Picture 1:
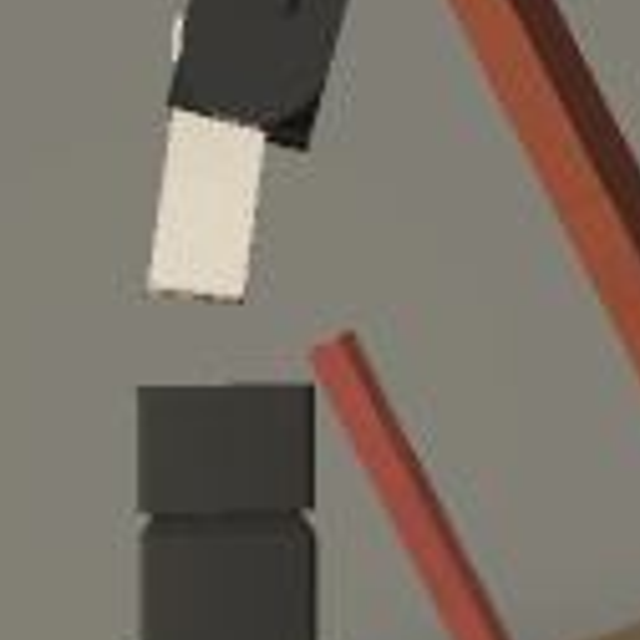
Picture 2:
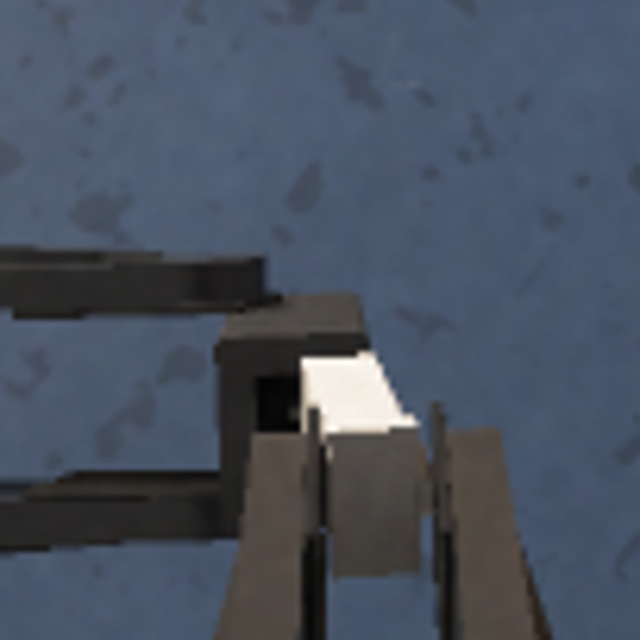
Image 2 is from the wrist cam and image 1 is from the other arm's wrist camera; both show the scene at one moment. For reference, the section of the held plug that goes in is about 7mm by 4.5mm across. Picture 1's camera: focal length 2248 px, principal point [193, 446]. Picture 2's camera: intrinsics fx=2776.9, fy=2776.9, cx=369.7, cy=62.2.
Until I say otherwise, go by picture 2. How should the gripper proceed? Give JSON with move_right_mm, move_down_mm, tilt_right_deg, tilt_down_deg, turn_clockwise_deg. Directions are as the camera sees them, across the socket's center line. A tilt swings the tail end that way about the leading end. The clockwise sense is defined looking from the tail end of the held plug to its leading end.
{"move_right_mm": -2.8, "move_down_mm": 2.2, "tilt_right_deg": -5, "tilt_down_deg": -9, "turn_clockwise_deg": 0}
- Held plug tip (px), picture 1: [195, 296]
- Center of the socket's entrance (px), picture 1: [224, 385]
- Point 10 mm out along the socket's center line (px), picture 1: [222, 249]
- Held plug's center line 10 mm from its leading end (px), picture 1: [214, 165]
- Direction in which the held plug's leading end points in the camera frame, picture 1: [-0.14, 0.99, -0.06]
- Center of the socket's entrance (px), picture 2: [296, 431]
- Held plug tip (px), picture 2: [339, 410]
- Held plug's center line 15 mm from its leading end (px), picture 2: [364, 477]
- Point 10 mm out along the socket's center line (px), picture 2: [295, 451]
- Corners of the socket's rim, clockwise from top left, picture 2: [254, 375], [332, 371], [337, 488], [260, 492]
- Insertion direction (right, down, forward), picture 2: [-0.02, 0.01, 1.00]
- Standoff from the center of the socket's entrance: 6.7 mm
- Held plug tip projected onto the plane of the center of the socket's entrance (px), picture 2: [338, 398]
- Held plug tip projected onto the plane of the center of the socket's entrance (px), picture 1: [197, 386]
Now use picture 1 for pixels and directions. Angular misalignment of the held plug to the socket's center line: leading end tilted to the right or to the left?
Left
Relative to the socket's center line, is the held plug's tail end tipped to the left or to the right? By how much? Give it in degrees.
9° right
